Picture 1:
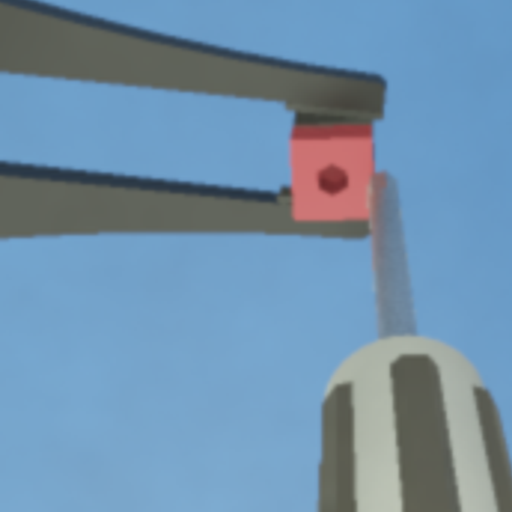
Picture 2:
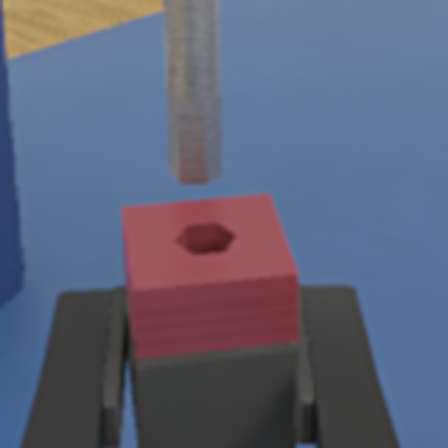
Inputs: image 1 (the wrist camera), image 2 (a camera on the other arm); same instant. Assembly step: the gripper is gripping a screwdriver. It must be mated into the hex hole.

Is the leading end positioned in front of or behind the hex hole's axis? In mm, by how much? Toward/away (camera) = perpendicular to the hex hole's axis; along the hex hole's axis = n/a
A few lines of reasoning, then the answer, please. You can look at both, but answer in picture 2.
Picture 2: leading end at (195, 175), hex hole at (205, 238)
Picture 1: leading end at (382, 183), hex hole at (332, 179)
Let g be the gap along the axis, d the offset away from picture 2's camera, and s the offset to the right in picture 2
s ≈ -0.9 mm
In picture 2 it looks 6.8 mm out along the axis: 0.84 g + 0.54 d = 6.8
In picture 1 it looks 9.3 mm across the axis (right is positive): 1.0 d + 0.01 s = 9.3
Solving: g = 2.1 mm, d = 9.3 mm
Answer: 9.3 mm behind
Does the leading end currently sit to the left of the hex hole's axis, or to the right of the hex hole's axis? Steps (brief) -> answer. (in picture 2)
Leading end at (195, 175), hex hole at (205, 238)
Gap along the axis ≈ 2.1 mm
Pushed straight in, it lands at (195, 191)
Its miss has a component of 8.9 px to the left
Scale that way ≈ 9.38 px/mm
Offset = 8.9 / 9.38 = 0.9 mm
Answer: left
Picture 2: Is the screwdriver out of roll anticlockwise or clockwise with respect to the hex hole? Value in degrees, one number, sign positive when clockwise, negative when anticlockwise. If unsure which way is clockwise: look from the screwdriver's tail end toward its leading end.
+13
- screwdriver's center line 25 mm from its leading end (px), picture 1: (387, 235)
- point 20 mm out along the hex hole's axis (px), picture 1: (328, 220)
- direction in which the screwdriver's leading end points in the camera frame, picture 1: [-0.08, -0.37, 0.93]
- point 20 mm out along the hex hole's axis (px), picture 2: (202, 62)
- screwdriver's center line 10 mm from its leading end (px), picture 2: (193, 92)
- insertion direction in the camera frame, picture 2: [0.01, 0.93, 0.35]
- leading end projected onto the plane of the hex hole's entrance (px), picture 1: (382, 179)
